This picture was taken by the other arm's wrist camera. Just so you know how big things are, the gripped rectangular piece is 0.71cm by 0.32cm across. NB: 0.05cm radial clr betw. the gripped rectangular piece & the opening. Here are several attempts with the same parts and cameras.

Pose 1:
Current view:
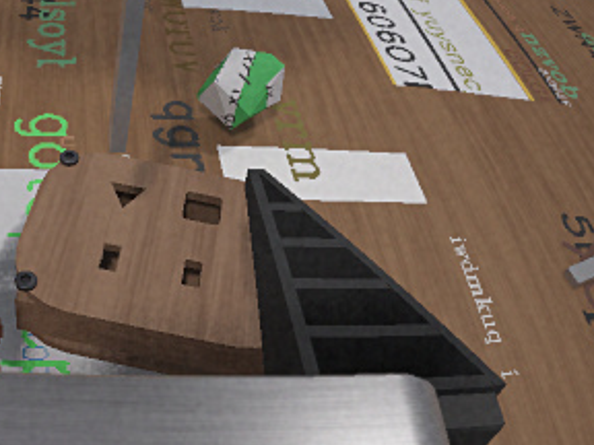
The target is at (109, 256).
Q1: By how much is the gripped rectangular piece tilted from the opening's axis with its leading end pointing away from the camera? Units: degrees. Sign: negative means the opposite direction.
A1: -9

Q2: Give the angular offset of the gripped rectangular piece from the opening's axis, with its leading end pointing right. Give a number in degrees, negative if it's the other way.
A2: -1

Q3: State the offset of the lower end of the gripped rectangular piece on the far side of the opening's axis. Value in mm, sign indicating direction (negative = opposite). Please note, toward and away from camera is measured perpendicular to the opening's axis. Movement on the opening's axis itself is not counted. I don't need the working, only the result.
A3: -0.4

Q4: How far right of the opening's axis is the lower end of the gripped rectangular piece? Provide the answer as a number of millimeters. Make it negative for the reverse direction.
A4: -1.3
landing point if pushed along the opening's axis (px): (104, 257)

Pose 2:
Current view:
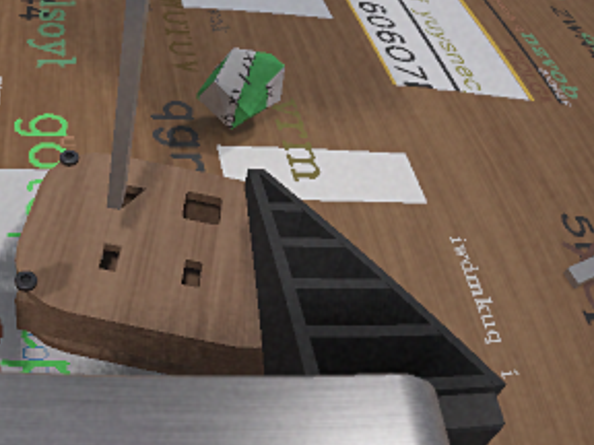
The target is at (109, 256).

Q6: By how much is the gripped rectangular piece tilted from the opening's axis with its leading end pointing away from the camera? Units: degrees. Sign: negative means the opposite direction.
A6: 0

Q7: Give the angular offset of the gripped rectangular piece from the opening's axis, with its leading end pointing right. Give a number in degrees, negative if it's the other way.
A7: 0

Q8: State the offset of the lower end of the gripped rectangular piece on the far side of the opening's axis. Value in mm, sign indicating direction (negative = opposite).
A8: 0.0

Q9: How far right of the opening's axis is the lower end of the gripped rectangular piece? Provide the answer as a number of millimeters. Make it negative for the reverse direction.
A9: 0.0
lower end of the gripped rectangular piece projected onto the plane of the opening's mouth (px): (109, 256)

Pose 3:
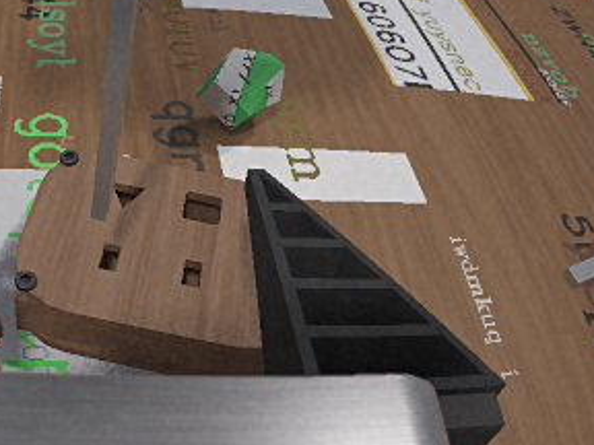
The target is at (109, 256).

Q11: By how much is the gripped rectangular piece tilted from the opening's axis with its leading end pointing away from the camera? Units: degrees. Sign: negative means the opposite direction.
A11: -3

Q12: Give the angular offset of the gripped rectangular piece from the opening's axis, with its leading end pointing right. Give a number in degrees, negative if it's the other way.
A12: -1

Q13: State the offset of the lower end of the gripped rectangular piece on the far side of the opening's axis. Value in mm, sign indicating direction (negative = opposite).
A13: -8.4

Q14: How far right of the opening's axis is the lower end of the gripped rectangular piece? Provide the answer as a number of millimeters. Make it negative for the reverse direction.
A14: -3.0
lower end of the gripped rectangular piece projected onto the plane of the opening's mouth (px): (94, 282)

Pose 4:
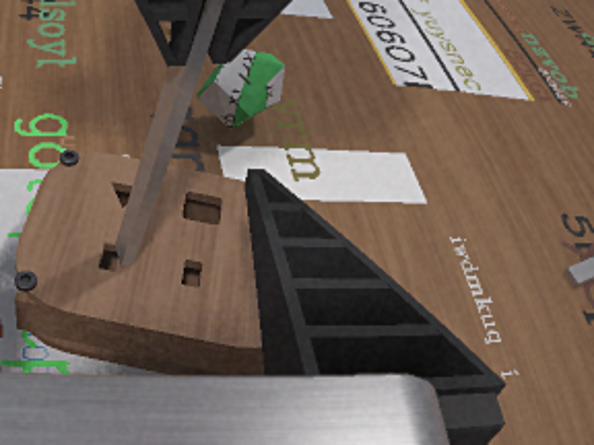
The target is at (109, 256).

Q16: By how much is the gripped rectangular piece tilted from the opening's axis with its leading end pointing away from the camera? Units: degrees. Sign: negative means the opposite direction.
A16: 0

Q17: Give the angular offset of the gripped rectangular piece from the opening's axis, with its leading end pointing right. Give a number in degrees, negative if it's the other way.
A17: -6

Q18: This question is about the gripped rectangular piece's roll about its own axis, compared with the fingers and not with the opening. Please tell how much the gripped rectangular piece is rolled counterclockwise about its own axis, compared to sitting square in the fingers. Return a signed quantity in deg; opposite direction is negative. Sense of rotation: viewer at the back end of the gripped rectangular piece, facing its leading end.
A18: 0

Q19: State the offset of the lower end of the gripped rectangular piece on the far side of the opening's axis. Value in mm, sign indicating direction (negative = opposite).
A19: +0.9

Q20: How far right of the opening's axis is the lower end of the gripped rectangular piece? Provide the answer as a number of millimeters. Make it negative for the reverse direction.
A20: +3.5
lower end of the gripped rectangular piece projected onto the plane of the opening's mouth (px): (123, 255)

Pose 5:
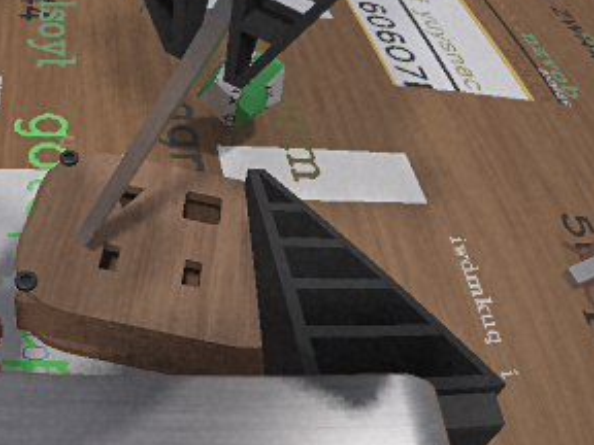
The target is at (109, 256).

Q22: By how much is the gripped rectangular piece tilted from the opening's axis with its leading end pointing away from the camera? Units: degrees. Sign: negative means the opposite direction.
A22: +9

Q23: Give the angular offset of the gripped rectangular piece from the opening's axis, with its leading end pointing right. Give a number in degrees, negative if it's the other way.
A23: -15

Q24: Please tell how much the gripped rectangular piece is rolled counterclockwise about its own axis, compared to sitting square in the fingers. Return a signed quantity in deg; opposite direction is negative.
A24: +6

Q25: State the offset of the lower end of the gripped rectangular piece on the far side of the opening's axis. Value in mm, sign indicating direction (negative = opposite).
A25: -1.0

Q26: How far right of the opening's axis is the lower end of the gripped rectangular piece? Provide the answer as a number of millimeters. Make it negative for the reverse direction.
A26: -5.6
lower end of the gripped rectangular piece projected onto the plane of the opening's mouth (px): (87, 257)

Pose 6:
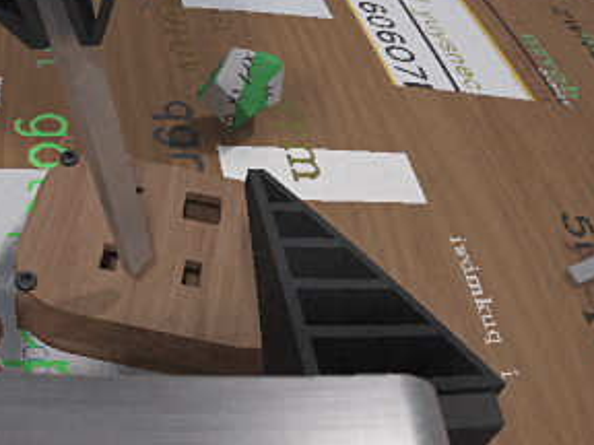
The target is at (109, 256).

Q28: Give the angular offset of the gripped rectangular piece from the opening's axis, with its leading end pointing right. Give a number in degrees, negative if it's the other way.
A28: +15

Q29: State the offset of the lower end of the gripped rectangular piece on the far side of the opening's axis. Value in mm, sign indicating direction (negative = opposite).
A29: -9.1

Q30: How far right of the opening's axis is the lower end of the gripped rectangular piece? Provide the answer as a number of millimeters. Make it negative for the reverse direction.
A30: +6.8
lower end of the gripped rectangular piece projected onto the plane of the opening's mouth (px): (133, 289)

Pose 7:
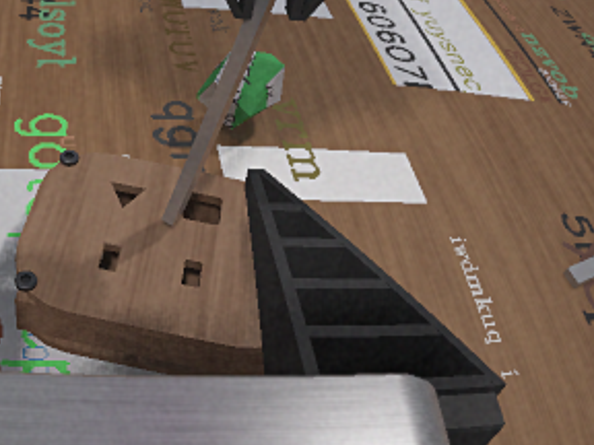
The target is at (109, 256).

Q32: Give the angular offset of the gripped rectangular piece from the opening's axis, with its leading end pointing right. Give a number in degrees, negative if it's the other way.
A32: -8

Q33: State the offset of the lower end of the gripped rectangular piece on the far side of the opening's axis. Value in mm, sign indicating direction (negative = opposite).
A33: +13.4

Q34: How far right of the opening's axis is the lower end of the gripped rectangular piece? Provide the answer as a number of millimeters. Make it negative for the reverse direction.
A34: +14.0
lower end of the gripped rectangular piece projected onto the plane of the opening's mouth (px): (170, 225)
